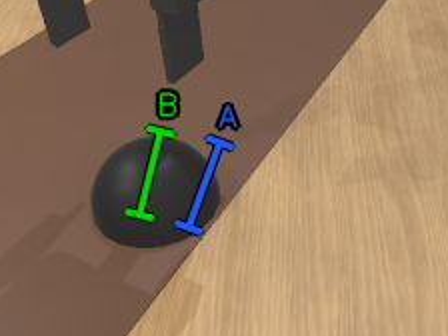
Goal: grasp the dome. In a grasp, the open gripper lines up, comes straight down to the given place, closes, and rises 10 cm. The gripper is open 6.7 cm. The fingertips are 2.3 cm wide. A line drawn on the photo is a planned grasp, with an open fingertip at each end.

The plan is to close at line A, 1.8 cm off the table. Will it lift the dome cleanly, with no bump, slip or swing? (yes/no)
no
